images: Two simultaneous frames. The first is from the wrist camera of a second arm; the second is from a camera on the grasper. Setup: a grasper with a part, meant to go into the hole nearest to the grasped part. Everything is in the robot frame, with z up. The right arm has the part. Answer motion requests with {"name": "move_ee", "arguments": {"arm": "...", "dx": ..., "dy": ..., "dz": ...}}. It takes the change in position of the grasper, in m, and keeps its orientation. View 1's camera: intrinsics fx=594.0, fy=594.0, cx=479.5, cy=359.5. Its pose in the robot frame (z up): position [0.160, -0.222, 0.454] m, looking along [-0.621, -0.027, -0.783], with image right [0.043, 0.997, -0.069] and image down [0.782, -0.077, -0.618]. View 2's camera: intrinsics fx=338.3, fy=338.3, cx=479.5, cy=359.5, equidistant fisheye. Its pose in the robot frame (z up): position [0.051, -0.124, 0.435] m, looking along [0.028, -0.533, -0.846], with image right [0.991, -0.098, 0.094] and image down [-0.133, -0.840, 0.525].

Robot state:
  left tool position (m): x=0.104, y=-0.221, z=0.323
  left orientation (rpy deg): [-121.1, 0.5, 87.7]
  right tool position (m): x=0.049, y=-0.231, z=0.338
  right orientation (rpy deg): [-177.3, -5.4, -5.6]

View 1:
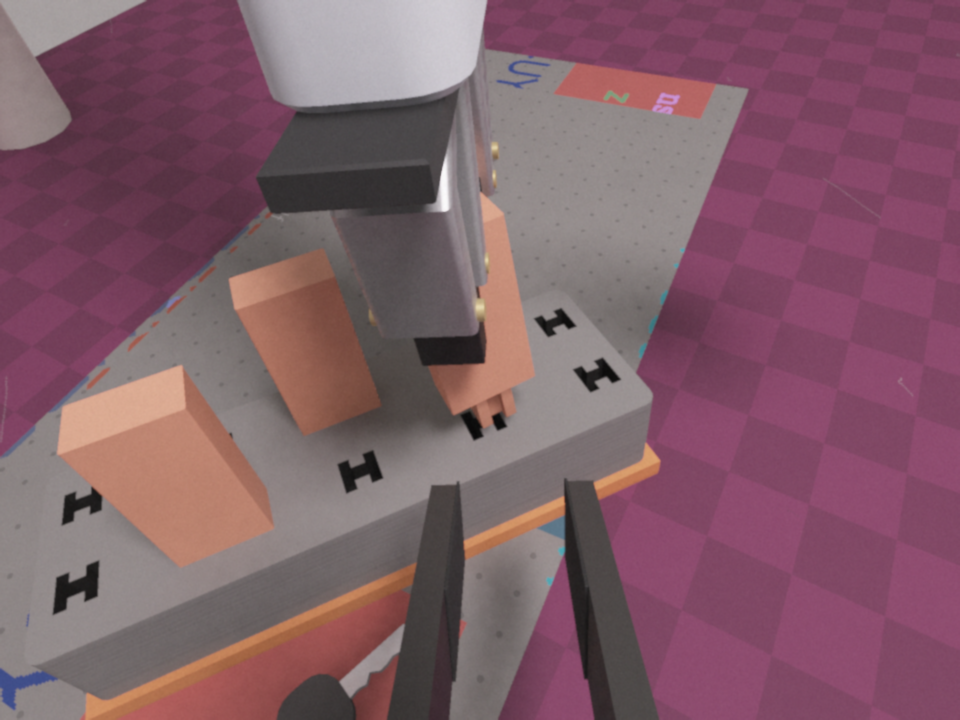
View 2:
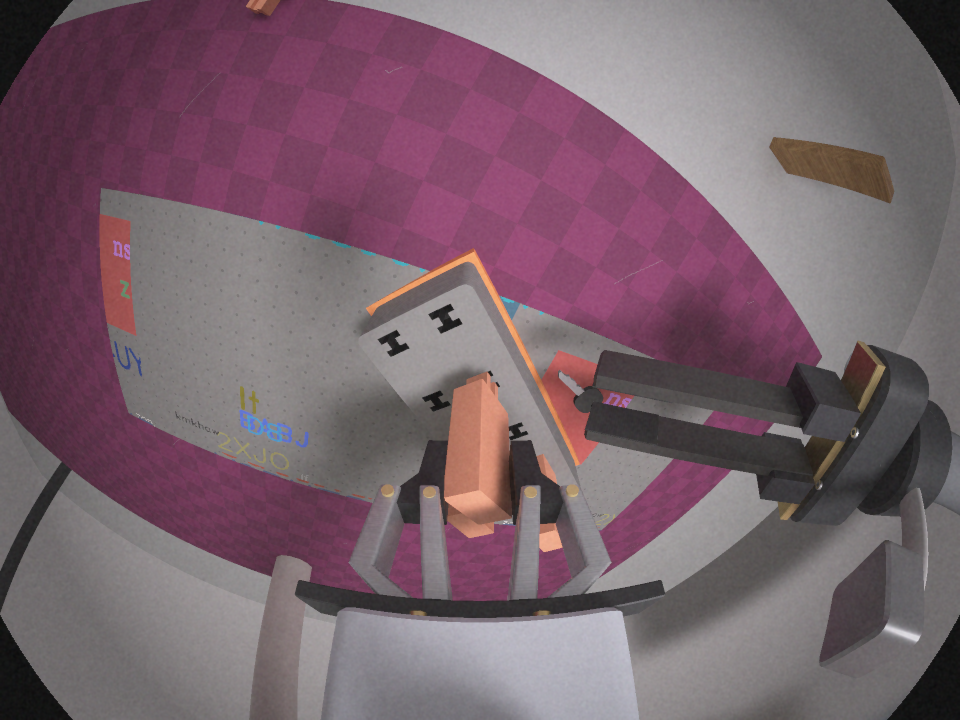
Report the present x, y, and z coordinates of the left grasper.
x=0.104, y=-0.221, z=0.323

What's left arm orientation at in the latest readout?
[-121.1, 0.5, 87.7]
